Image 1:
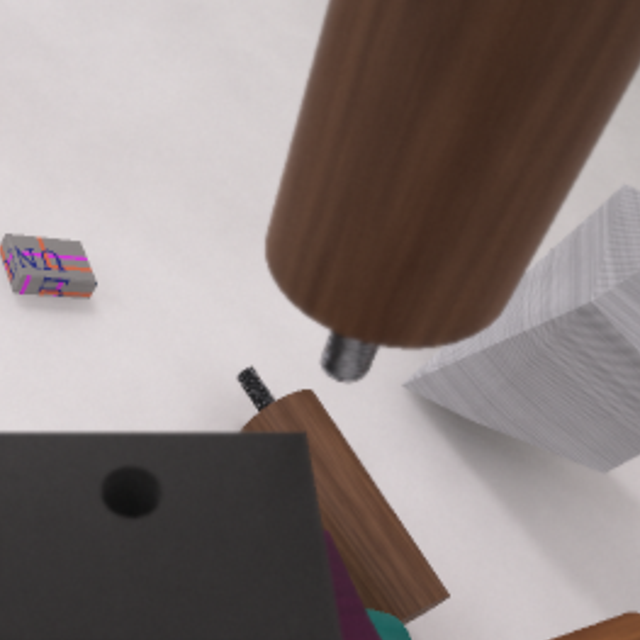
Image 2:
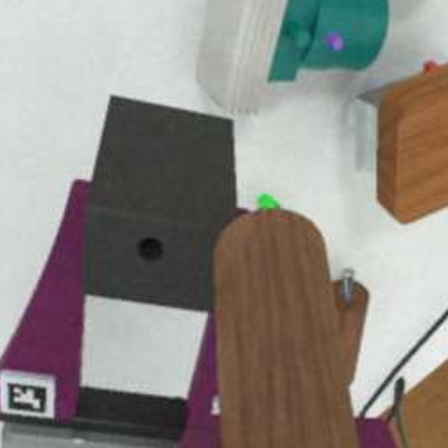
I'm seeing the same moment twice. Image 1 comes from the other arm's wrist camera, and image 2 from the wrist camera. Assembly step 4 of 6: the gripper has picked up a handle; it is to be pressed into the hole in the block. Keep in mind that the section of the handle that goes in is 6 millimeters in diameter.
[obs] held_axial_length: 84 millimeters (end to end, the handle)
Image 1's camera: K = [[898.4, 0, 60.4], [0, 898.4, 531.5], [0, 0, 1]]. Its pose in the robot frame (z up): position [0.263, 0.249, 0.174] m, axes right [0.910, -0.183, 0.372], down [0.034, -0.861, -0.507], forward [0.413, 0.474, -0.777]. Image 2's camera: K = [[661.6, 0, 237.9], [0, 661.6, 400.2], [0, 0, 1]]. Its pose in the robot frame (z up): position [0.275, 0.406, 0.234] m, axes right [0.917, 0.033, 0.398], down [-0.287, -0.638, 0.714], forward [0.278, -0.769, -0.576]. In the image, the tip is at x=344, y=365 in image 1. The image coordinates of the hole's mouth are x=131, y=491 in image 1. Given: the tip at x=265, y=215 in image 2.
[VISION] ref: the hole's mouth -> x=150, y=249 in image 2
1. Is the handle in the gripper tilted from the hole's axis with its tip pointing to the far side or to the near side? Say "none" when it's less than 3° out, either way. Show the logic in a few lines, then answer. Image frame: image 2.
Tip at x=265, y=215
50 mm back along its center line: x=280, y=361
If it were straight, that would be at x=280, y=361
The difference has a component of 0.0 px to the near side
At about 3.7 px/mm, that's 0.0 / 3.7 = 0.0 mm
Its tail end leans asin(0.0 / 50) = 0° that way
=> none

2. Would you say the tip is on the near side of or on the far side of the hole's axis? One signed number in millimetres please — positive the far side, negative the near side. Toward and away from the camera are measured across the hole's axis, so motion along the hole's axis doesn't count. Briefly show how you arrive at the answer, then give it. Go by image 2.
Image 2: tip at x=265, y=215, hole at x=150, y=249
Image 1: tip at x=344, y=365, hole at x=131, y=491
Let g be the gap along the axis, d the offset away from image 2's camera, and s the offset to the right in image 2
s ≈ 28.7 mm
In image 2 it looks -11.5 mm out along the axis: 0.59 g + 0.8 d - 0.11 s = -11.5
In image 1 it looks 18.1 mm out along the axis: 0.55 g - 0.79 d + 0.26 s = 18.1
Solving: g = 2.1 mm, d = -12.0 mm
=> -12.0

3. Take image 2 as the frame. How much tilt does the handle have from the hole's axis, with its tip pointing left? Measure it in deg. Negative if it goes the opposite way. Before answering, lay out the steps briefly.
Tip at x=265, y=215
50 mm back along its center line: x=280, y=361
If it were straight, that would be at x=280, y=361
The difference has a component of 0.0 px right
At about 5.16 px/mm, that's 0.0 / 5.16 = 0.0 mm
Its tail end leans asin(0.0 / 50) = 0° that way
=> 0

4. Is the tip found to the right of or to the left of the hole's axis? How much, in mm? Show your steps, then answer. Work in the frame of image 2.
Tip at x=265, y=215, hole at x=150, y=249
Gap along the axis ≈ 2.3 mm
Pushed straight in, it lands at x=265, y=210
Its miss has a component of 114.4 px right
Scale that way ≈ 3.99 px/mm
Offset = 114.4 / 3.99 = 28.7 mm
=> 28.7 mm right
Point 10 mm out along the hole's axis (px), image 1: x=137, y=438
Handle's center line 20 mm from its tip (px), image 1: x=397, y=232
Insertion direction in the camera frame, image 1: [0.00, 0.51, 0.86]
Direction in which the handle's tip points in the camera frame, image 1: [0.00, 0.51, 0.86]
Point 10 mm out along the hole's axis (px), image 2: x=148, y=273
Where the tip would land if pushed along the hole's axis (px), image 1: x=339, y=377

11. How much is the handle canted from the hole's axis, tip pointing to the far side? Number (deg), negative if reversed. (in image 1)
0
